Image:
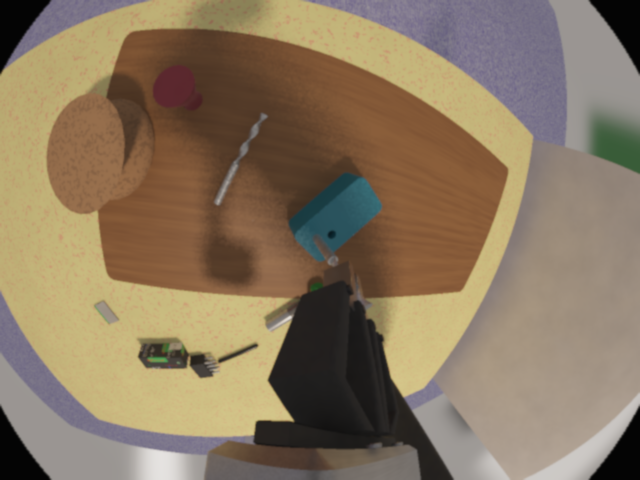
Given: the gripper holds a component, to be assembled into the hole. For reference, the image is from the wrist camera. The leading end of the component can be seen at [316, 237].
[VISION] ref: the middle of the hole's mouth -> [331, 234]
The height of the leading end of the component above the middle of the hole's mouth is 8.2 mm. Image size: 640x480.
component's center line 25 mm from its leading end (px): [326, 252]
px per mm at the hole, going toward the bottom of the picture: 1.1
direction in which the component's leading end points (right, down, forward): [-0.31, -0.41, 0.86]
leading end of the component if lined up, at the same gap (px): [335, 238]
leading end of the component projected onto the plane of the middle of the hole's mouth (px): [313, 233]
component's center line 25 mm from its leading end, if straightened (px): [326, 251]
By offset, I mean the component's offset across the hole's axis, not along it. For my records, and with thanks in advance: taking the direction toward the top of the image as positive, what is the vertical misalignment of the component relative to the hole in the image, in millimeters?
+3.0 mm
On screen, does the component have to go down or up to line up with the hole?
Down
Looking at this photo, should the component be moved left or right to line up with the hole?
It should be moved right.
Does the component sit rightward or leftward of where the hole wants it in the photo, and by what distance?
Leftward, 16.3 mm
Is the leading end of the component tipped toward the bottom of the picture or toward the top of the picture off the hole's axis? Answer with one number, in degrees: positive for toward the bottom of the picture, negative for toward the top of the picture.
-1
